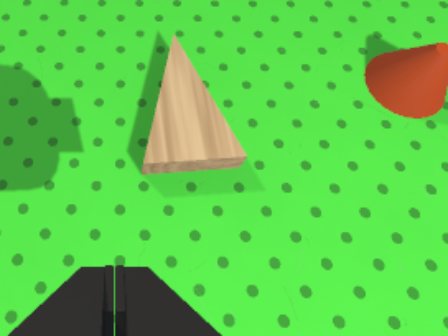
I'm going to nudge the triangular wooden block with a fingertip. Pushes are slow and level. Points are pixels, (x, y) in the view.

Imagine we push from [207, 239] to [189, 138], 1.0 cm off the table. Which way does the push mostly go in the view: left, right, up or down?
up

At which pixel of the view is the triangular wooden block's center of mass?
[185, 120]

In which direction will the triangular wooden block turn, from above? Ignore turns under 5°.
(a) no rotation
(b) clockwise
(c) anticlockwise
a
